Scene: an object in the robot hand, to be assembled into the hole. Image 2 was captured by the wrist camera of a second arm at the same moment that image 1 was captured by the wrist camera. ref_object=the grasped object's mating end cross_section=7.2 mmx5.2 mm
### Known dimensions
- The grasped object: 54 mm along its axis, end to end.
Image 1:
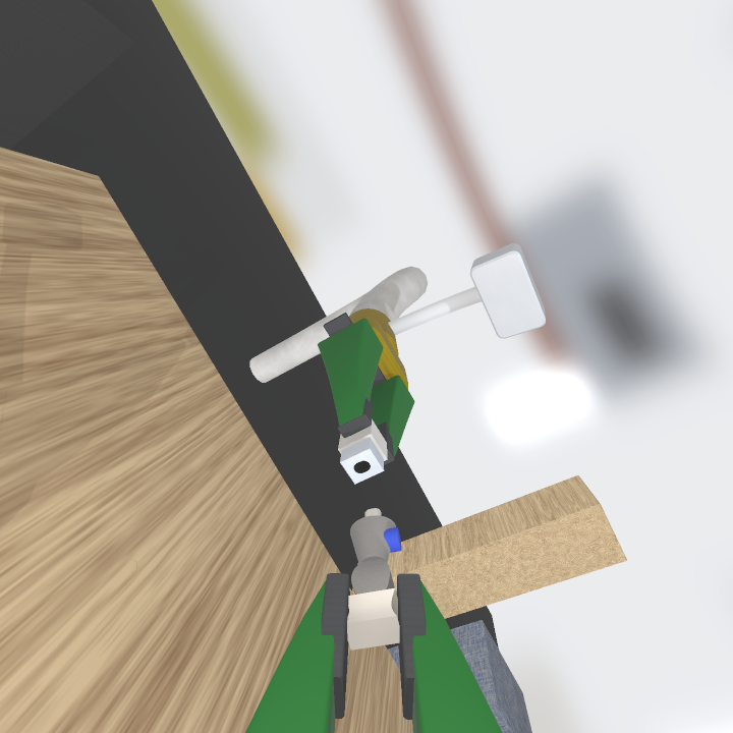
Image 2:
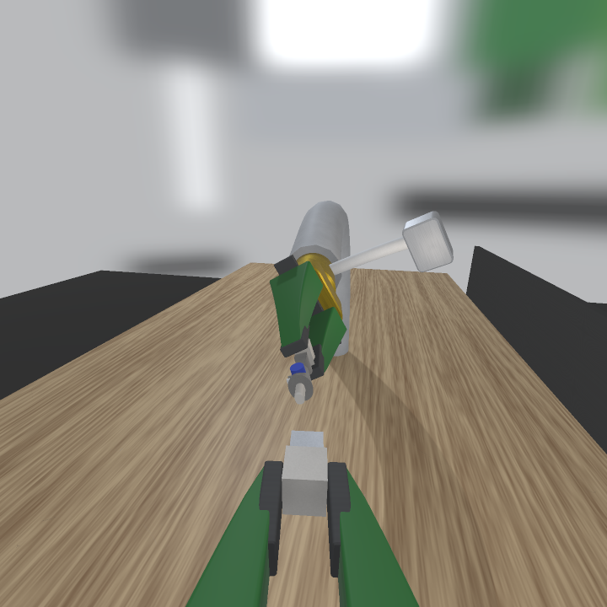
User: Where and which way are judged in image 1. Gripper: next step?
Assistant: Turn the object 16° anticlockwise, as seen from its rear end. Move the object 6.0 mm to the left and 3.0 mm toward the viewer. Then push it straight in.
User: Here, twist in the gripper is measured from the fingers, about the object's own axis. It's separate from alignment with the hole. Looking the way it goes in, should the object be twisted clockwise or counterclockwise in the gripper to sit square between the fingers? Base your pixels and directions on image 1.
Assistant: It should be twisted clockwise in the gripper.
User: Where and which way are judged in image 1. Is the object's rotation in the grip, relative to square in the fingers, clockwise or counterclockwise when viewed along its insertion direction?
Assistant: Counterclockwise
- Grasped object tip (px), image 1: x=373, y=513
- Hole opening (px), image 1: x=362, y=467
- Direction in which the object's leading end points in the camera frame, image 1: [0.01, -0.33, 0.94]
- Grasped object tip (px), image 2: x=299, y=399
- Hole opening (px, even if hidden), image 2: x=307, y=444
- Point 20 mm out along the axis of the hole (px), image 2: x=308, y=416
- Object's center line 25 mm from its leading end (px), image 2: x=302, y=373
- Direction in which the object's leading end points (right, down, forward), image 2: [-0.06, 0.38, -0.92]
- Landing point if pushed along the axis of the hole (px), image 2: x=295, y=438
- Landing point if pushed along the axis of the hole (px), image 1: x=373, y=472
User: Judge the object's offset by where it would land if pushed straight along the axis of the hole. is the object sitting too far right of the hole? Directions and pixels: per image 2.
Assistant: no
